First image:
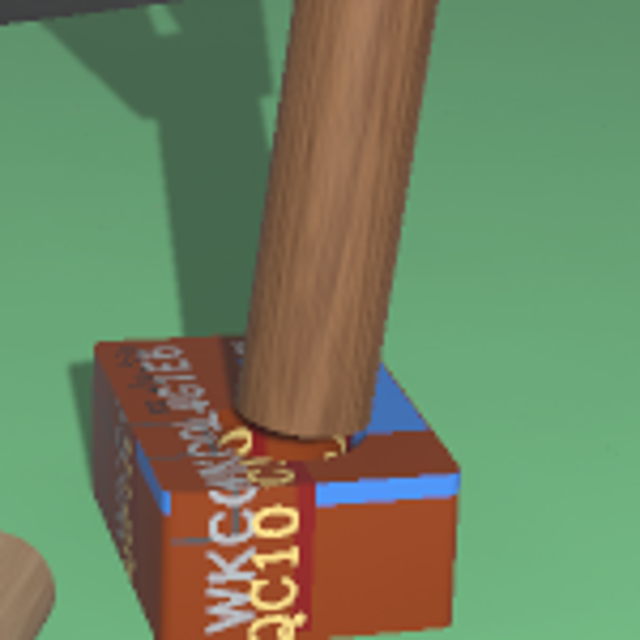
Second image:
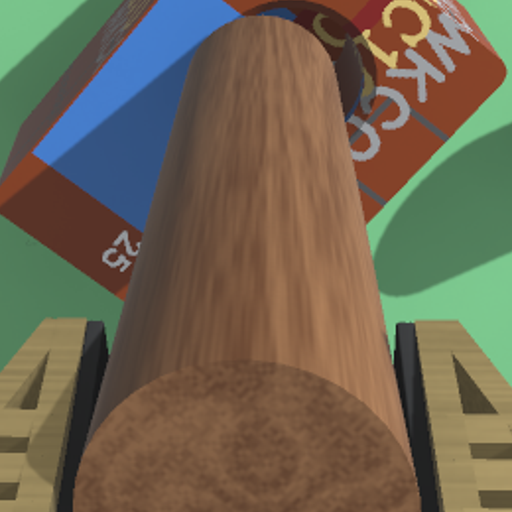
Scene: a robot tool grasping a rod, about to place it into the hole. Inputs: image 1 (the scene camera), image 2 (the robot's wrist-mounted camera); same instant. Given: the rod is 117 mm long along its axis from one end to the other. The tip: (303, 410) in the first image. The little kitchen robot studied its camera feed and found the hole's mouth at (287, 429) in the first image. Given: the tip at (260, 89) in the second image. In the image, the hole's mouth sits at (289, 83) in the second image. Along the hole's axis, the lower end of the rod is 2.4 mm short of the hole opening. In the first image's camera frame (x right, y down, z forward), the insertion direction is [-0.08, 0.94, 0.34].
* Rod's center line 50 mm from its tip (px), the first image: (341, 159)
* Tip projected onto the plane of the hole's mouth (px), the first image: (302, 422)
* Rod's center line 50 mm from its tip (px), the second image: (257, 194)
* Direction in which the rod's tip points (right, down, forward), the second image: [0.08, -0.23, 0.97]
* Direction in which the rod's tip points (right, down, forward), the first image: [-0.19, 0.92, 0.33]
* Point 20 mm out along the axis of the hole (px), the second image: (297, 129)
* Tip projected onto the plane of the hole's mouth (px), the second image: (260, 84)
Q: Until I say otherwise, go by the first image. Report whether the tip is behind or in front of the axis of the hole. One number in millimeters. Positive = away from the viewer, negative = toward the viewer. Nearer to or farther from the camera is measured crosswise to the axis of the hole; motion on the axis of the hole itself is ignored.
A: 4.0
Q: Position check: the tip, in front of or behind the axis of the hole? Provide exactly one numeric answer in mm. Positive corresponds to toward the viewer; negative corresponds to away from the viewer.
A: -4.0
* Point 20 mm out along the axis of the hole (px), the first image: (290, 329)
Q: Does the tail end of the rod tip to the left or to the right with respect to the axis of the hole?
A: Right
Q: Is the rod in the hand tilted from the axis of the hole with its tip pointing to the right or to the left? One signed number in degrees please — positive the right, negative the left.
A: -6
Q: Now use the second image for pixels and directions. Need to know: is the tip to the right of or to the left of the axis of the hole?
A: Left
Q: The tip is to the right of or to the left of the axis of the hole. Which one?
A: Left
